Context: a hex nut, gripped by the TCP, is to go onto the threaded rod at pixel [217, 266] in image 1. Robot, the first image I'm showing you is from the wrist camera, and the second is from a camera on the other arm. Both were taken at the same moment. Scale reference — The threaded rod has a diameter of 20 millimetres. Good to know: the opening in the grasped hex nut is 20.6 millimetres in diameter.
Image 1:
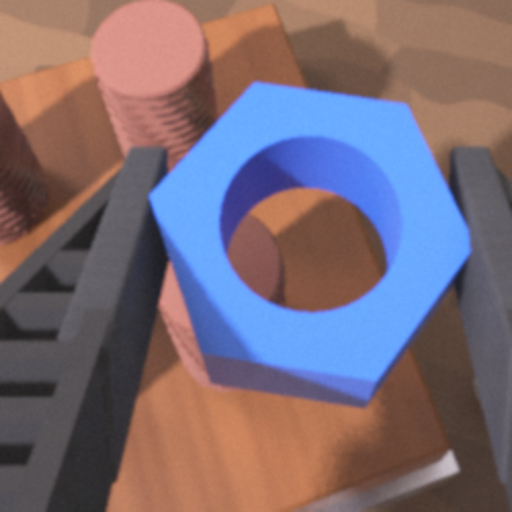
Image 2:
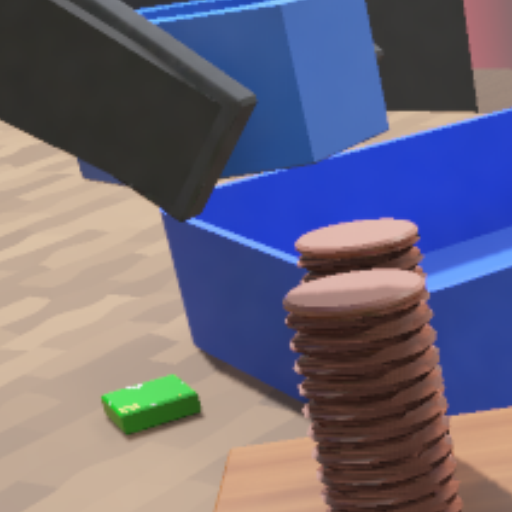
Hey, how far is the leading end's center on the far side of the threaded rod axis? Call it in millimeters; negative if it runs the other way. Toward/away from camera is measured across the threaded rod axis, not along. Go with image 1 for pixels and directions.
-7.8

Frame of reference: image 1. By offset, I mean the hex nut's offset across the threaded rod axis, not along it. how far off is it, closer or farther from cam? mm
closer, 7.8 mm

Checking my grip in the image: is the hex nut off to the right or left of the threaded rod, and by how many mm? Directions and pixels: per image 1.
Right, 12.2 mm

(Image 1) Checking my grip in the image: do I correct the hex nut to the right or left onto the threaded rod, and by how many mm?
Left, 12.2 mm
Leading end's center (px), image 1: (307, 264)
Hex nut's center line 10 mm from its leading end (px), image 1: (309, 239)
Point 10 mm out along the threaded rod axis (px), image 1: (212, 244)
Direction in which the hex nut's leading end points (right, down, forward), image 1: [-0.03, 0.52, 0.86]
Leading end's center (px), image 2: (238, 155)
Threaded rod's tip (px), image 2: (353, 287)
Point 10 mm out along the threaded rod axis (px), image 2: (340, 212)
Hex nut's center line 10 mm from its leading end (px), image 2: (218, 69)
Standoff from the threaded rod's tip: 20.3 mm
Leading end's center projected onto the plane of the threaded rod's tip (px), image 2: (272, 317)
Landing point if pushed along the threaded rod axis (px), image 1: (305, 309)
